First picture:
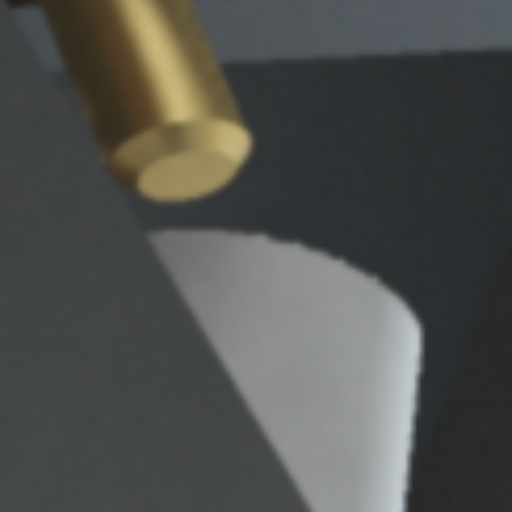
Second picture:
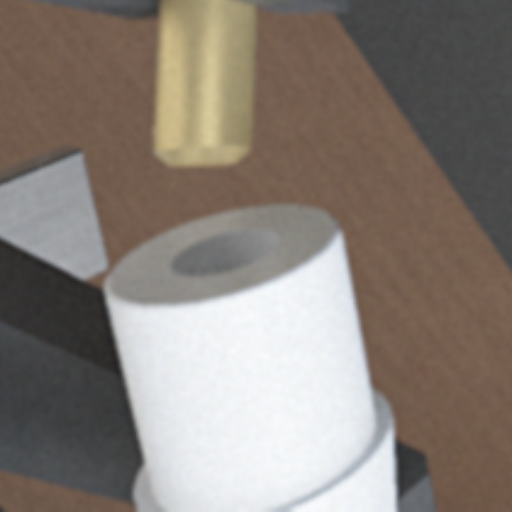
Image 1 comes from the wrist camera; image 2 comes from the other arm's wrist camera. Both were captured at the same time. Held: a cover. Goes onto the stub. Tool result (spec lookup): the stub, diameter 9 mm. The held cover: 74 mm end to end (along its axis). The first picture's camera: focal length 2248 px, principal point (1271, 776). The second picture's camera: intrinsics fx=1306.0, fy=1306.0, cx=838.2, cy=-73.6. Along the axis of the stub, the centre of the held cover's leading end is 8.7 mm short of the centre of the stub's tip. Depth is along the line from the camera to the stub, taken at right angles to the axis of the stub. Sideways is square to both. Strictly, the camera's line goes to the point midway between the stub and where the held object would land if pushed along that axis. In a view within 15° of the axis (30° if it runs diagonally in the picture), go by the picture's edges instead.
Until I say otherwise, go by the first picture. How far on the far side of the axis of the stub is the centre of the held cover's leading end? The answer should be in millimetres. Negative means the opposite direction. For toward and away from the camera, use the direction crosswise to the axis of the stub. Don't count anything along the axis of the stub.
3.6
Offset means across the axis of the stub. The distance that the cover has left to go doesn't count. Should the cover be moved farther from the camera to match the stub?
No
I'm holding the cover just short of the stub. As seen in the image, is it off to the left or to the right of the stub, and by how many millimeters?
To the right, 0.6 mm
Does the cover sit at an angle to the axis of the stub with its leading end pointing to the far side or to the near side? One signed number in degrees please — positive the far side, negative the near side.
7
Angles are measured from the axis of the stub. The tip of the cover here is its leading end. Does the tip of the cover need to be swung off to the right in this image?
No.
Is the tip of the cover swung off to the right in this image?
Yes.
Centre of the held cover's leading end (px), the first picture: (255, 311)
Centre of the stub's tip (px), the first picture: (187, 175)
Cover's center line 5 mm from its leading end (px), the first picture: (246, 378)
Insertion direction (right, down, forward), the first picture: [-0.41, -0.91, 0.08]
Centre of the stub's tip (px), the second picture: (203, 163)
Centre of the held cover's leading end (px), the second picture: (225, 251)
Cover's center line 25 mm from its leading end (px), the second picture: (272, 475)
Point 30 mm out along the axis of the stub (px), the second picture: (191, 484)
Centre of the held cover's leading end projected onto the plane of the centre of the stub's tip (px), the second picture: (228, 160)
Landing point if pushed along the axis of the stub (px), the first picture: (207, 197)
